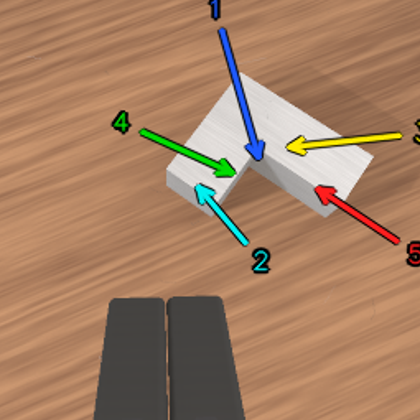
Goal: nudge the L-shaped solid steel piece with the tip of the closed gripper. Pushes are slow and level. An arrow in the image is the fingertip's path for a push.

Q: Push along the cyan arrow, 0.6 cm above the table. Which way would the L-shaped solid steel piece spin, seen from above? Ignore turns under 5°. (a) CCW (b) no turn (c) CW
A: c
